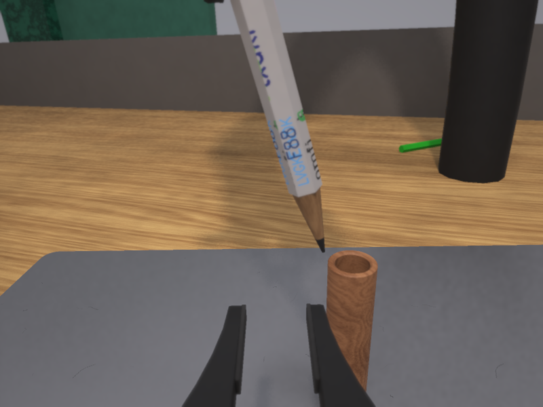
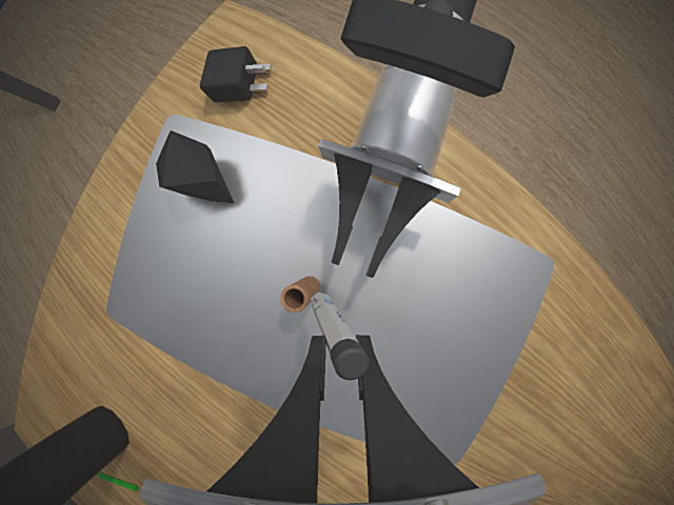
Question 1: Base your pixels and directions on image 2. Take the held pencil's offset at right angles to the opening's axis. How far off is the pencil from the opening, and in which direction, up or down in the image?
6.5 mm up
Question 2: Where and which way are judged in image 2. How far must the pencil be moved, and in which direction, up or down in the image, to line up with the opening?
6.5 mm down
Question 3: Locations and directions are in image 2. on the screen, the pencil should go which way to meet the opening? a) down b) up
a
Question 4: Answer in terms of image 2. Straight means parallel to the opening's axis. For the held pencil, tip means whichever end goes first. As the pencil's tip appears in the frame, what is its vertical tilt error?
Tip tilted up
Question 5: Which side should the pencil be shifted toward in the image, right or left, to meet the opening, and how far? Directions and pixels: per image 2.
Left, 15.7 mm
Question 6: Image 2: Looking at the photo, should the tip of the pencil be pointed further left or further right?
It should be pointed further right.
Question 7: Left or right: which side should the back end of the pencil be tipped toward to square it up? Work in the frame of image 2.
Left
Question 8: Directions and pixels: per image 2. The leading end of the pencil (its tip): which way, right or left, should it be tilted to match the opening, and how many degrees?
Right, 13.9°
